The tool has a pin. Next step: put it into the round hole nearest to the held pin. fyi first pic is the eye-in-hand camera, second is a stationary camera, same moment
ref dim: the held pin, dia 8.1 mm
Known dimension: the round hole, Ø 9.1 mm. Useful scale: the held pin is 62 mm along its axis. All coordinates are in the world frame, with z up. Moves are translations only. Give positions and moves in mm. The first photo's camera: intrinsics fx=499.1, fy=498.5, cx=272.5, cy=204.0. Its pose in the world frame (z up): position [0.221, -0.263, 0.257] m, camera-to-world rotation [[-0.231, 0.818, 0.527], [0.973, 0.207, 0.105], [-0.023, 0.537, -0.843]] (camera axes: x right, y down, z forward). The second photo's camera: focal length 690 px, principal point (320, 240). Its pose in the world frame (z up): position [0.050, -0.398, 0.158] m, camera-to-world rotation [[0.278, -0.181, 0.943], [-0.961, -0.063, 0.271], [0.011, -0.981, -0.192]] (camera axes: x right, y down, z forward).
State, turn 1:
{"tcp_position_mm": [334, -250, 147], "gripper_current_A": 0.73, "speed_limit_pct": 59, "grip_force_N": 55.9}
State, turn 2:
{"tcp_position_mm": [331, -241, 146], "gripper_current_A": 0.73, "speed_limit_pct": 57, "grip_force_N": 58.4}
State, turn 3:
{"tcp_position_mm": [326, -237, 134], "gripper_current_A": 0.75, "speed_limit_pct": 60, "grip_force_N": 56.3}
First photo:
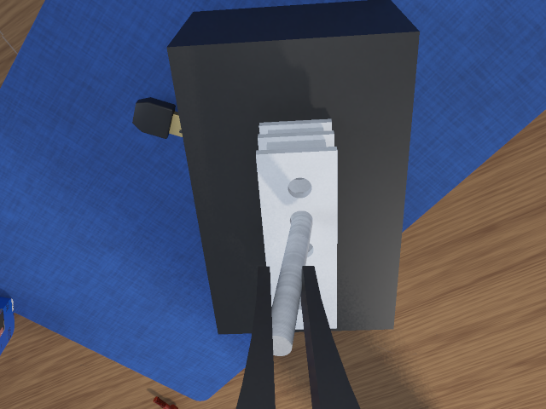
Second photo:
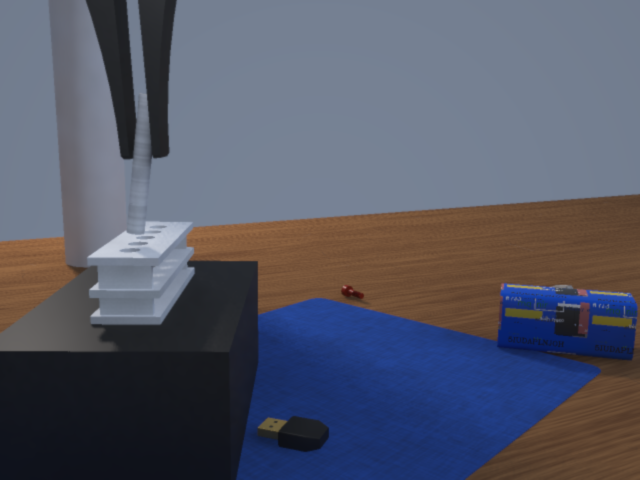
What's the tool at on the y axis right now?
-237 mm
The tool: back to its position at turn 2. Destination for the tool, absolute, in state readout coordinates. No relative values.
[331, -241, 146]
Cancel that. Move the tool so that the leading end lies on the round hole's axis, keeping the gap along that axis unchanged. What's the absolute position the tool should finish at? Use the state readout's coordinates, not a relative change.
[329, -236, 134]
